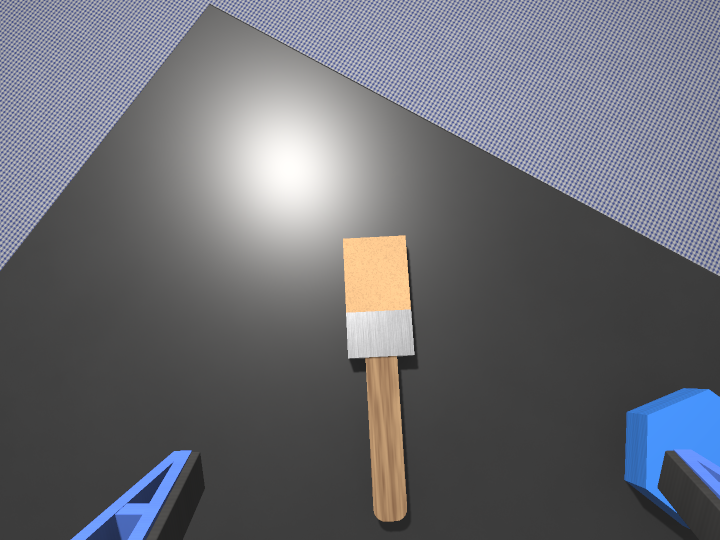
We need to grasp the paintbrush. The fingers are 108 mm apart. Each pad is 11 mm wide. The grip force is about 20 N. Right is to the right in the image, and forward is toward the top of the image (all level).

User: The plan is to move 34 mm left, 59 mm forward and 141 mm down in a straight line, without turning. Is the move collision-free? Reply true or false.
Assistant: true
